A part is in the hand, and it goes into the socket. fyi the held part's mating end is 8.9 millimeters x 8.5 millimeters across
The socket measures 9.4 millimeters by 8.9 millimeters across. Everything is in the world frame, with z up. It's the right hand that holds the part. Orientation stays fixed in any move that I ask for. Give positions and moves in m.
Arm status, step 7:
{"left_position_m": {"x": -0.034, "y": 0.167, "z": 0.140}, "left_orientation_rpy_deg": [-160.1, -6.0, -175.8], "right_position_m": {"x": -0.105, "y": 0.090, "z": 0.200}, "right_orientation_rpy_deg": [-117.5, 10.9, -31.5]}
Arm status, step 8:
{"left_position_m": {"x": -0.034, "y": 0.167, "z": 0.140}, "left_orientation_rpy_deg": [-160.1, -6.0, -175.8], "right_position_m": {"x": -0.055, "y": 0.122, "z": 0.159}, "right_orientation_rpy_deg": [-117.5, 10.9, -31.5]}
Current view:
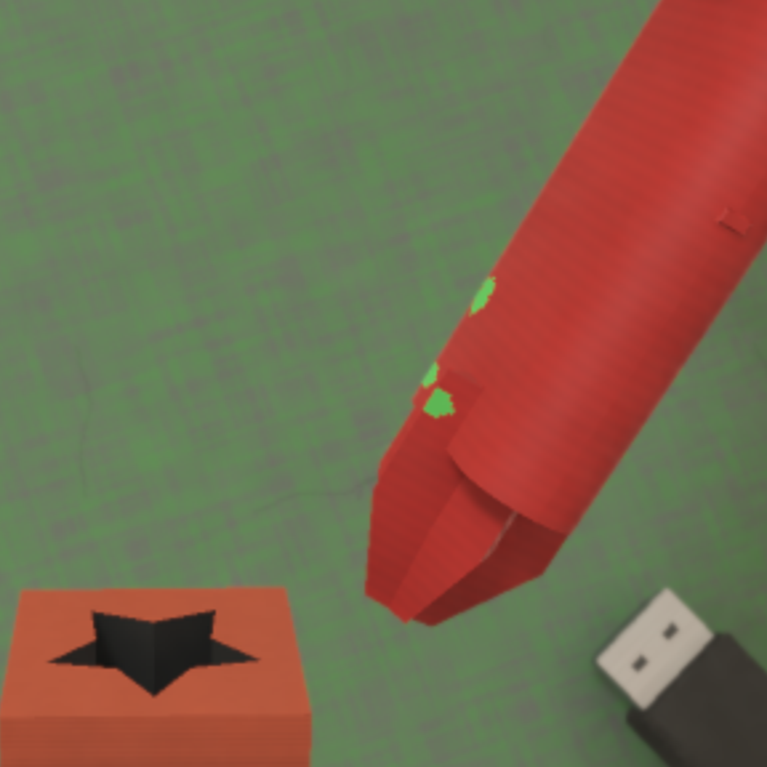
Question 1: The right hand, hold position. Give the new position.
{"x": -0.055, "y": 0.122, "z": 0.159}

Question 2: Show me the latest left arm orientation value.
[-160.1, -6.0, -175.8]

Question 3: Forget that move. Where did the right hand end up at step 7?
{"x": -0.105, "y": 0.090, "z": 0.200}
